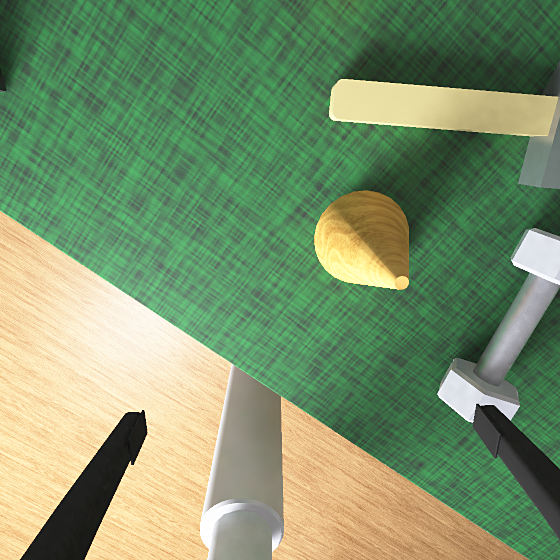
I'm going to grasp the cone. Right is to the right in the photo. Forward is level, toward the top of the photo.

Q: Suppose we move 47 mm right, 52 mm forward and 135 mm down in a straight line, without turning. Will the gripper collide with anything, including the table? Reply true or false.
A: false
